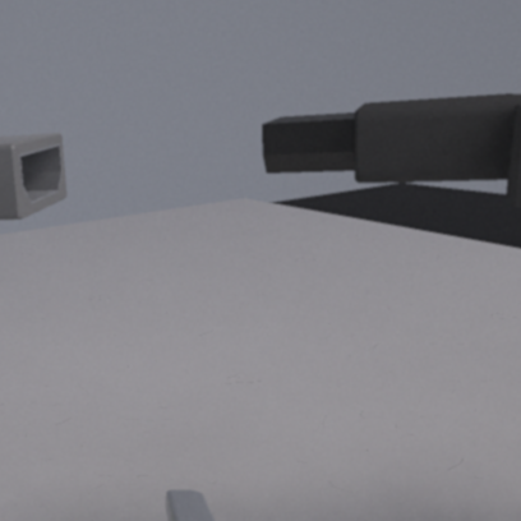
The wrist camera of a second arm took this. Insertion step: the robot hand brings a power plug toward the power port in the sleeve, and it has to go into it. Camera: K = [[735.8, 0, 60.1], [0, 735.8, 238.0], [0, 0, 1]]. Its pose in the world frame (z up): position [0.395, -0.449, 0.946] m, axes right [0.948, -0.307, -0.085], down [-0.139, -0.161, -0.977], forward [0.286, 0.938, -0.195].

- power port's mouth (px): (42, 173)
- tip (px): (271, 144)
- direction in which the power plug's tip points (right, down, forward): [-0.91, -0.01, 0.42]
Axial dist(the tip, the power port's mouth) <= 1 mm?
no
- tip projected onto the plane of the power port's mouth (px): (44, 156)
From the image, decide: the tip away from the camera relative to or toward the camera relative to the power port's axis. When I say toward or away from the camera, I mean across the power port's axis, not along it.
away
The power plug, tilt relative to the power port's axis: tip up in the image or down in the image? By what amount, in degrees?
0 degrees
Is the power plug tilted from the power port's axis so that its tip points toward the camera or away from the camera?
away
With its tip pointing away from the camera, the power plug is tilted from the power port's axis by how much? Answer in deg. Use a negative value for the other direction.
4
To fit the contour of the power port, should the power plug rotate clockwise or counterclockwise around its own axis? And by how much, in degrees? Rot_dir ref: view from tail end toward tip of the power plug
0 degrees
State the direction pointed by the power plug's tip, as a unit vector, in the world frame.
[-0.74, 0.68, 0.00]
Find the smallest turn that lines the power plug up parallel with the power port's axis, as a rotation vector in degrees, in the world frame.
[0, 0, 4]
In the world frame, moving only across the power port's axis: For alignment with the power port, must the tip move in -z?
yes
